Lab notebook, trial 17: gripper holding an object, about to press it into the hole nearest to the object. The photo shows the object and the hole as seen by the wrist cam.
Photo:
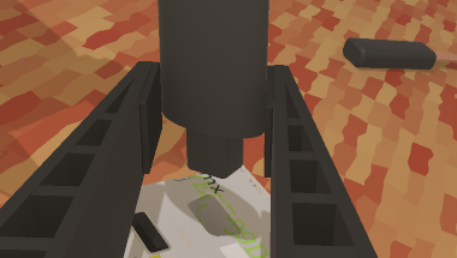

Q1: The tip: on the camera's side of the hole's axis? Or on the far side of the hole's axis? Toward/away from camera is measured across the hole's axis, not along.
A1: camera's side

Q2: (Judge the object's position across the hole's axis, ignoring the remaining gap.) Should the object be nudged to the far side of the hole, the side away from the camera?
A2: Yes

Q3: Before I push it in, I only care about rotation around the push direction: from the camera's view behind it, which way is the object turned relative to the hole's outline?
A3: Counterclockwise

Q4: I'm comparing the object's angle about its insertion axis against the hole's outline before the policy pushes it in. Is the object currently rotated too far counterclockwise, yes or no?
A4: Yes.

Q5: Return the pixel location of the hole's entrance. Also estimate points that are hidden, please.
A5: (213, 214)

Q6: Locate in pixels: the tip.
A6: (212, 166)

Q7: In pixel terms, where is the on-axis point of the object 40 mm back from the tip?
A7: (212, 13)

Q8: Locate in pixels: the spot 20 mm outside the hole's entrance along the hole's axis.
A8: (237, 151)

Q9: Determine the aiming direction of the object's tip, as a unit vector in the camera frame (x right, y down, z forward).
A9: [-0.03, 0.92, 0.39]

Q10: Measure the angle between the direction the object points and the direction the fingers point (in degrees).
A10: 90 degrees

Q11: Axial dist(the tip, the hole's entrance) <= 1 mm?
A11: no

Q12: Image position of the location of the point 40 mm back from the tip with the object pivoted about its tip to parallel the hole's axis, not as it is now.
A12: (265, 22)

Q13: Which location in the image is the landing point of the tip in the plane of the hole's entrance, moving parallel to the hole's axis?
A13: (194, 214)
